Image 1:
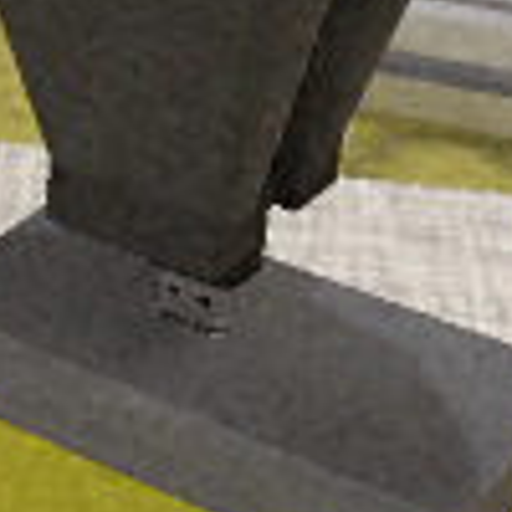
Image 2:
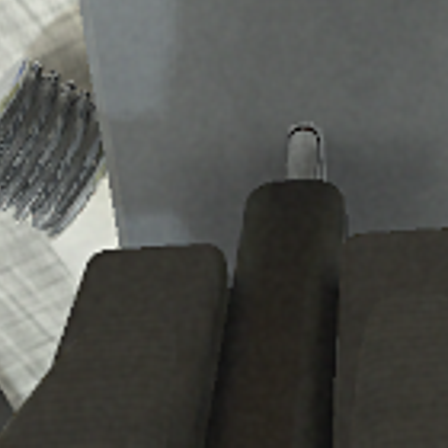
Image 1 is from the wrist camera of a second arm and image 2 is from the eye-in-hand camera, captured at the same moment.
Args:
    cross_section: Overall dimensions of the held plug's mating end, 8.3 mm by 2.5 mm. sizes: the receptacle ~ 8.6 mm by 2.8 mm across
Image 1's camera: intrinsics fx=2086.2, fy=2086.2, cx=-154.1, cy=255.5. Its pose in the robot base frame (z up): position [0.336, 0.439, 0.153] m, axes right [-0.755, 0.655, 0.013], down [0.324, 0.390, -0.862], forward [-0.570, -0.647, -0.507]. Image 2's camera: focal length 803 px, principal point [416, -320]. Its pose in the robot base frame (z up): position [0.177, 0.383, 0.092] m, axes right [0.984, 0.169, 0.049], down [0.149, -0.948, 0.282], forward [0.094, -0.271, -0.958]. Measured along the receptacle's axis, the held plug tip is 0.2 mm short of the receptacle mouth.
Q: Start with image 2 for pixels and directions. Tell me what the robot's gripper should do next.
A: It's lined up and straight, so slide it straight in.
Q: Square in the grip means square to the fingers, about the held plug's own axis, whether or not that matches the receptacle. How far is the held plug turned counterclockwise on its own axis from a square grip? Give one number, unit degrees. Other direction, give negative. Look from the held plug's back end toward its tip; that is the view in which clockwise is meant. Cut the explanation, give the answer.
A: 0
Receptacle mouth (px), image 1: [191, 317]
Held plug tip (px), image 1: [191, 316]
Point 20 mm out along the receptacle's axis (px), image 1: [209, 154]
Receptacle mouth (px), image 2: [305, 163]
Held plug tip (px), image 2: [305, 164]
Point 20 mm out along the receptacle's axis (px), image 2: [281, 415]
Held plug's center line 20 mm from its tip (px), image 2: [281, 418]
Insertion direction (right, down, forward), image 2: [-0.05, -0.28, 0.96]
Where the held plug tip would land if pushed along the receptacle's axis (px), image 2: [305, 162]
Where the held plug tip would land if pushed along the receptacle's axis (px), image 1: [191, 317]
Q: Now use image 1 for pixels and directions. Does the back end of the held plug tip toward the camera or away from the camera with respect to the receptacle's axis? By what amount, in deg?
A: 0°
